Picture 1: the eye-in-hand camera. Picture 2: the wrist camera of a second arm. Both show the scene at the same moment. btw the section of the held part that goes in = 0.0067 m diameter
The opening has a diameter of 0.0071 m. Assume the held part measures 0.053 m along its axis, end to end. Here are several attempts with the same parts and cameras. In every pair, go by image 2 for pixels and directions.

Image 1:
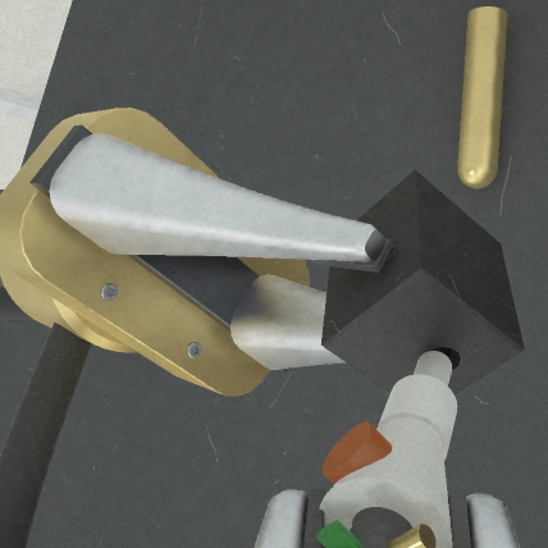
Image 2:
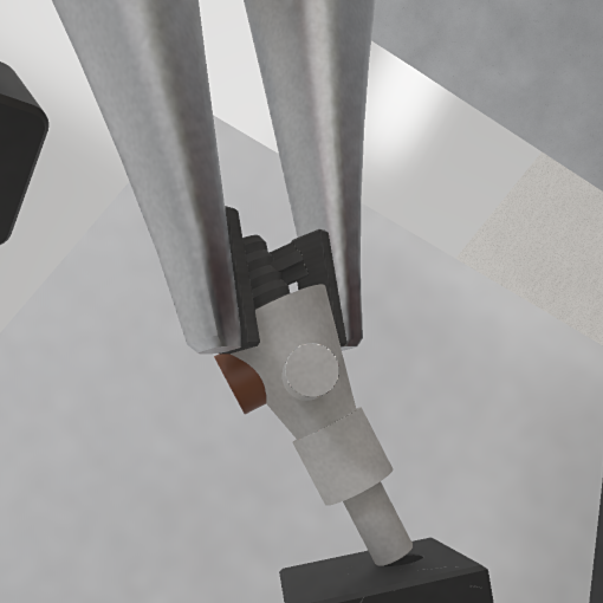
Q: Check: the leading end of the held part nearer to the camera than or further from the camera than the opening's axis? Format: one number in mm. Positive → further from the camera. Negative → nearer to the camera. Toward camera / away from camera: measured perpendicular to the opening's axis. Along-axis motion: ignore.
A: -1.2
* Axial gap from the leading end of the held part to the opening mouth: 1.1 mm

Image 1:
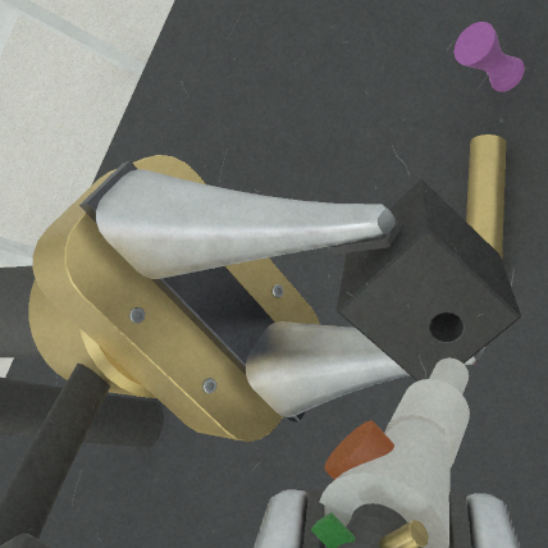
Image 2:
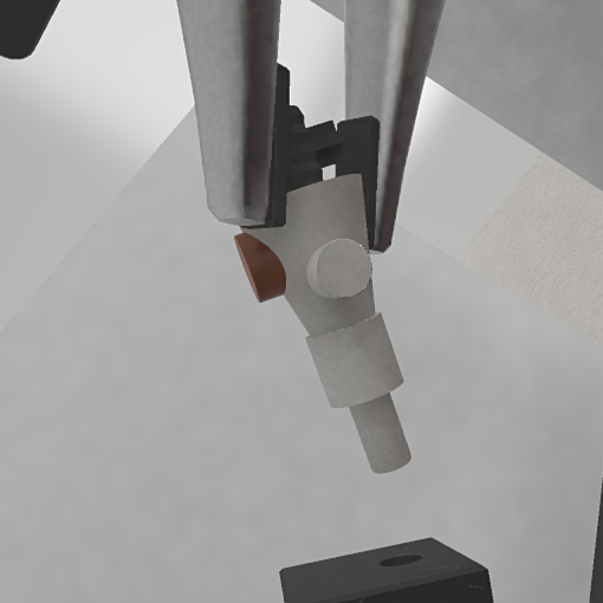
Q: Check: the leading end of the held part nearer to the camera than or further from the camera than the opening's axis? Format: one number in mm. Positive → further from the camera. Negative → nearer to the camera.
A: -0.7
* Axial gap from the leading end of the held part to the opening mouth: 15.3 mm

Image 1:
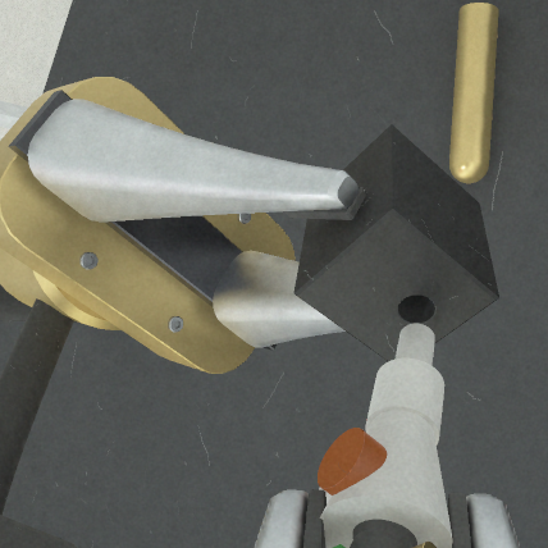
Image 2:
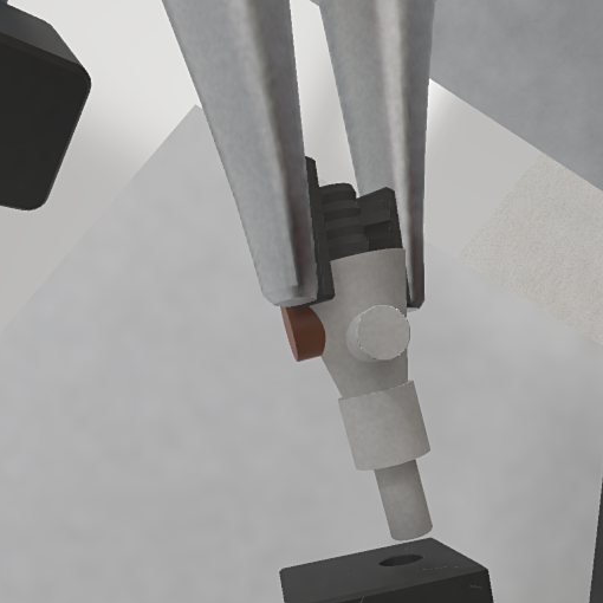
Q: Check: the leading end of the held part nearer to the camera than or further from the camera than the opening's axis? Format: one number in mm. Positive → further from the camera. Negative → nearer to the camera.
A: -1.5
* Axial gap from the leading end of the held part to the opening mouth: 4.2 mm
